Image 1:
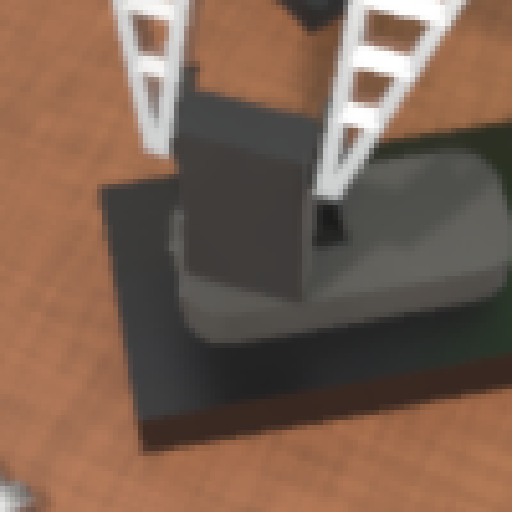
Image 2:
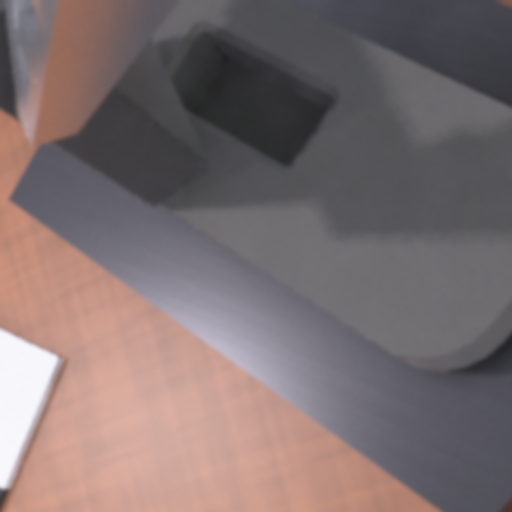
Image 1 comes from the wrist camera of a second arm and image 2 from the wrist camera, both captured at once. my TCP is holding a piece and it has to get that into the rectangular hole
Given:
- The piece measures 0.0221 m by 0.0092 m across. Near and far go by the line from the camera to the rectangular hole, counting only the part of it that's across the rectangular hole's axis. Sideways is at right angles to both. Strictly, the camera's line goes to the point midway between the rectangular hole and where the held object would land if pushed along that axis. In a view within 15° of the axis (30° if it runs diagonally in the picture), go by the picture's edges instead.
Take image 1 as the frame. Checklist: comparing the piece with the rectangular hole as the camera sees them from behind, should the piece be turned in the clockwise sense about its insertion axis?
No
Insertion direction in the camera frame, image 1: [0.02, 0.54, 0.84]
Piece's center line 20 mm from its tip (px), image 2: (74, 59)

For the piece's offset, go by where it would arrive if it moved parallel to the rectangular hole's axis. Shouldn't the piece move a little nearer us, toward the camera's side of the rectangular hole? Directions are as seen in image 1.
No

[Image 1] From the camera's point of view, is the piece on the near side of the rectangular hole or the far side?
The near side.

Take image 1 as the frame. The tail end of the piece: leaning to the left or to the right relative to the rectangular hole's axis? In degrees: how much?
0°
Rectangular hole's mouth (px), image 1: (284, 228)
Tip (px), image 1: (248, 267)
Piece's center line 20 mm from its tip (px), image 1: (247, 210)
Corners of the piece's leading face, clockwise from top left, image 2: (93, 77), (148, 32), (211, 168), (151, 209)
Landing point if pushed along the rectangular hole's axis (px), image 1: (249, 273)
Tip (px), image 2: (150, 120)
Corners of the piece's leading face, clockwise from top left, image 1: (199, 232), (313, 262), (299, 304), (184, 273)
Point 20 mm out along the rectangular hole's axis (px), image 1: (285, 170)
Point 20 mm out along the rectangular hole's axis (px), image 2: (176, 25)
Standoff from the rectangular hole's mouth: 2.1 mm
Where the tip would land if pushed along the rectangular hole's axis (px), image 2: (156, 126)
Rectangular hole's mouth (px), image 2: (241, 94)
